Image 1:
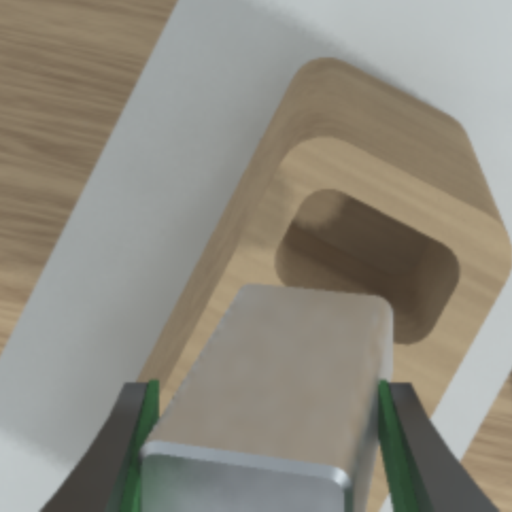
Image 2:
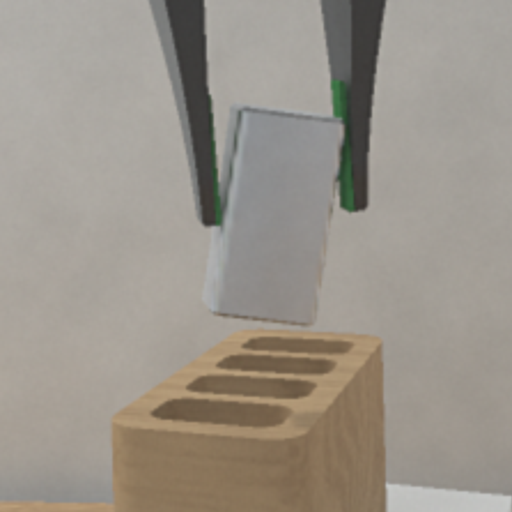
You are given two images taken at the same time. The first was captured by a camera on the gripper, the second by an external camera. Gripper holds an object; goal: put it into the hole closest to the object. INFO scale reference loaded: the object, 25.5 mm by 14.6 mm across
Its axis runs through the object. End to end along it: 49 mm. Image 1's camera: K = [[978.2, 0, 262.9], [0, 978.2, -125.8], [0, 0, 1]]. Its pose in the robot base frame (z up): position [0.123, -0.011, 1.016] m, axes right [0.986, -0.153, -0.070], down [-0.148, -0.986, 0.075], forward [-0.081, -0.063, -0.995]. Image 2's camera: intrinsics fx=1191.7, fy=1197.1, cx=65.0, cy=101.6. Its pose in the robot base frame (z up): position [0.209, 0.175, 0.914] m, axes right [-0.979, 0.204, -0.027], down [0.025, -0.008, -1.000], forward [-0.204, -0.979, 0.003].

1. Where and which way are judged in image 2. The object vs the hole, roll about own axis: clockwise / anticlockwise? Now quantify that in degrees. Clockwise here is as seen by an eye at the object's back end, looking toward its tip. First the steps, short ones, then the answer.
Across its tip, its midline runs from (208, 308) to (306, 319)
Matched to the hole, that would run from (210, 303) to (306, 325)
So it's rolled about 27° anticlockwise
Answer: anticlockwise, 27°

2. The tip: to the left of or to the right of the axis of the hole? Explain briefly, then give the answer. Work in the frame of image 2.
Tip at (257, 314), hole at (221, 412)
Gap along the axis ≈ 22.9 mm
Pushed straight in, it lands at (260, 410)
Its miss has a component of 38.4 px to the right
Scale that way ≈ 4.24 px/mm
Offset = 38.4 / 4.24 = 9.1 mm
Answer: right

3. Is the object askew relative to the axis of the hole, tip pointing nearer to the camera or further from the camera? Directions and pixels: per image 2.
further

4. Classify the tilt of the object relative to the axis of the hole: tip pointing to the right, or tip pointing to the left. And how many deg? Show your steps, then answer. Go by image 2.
Tip at (257, 314)
30 mm back along its center line: (275, 190)
If it were straight, that would be at (254, 187)
The difference has a component of 21.5 px to the right
At about 4.26 px/mm, that's 21.5 / 4.26 = 5.0 mm
Its back end leans asin(5.0 / 30) = 10° that way, so its tip points to the left
Answer: left, 10°

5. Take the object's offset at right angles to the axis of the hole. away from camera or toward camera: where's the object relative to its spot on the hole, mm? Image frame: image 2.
away from camera, 1.8 mm

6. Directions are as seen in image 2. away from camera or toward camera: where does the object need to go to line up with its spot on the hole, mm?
toward camera, 1.8 mm
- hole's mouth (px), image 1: (366, 267)
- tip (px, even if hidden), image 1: (314, 332)
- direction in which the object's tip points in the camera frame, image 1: [0.22, 0.02, 0.97]
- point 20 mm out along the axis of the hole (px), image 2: (219, 327)
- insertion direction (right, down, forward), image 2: [0.03, 1.00, 0.00]
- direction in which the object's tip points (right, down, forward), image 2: [-0.13, 0.99, 0.08]
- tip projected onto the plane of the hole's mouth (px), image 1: (316, 265)

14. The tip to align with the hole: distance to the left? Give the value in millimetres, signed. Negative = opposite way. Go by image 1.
-9.2

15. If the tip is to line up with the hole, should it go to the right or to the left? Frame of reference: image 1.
right

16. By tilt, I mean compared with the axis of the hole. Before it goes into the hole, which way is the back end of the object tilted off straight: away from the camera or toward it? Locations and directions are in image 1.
The back end is tilted 5° toward the camera.

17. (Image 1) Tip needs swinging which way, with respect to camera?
Toward the camera.
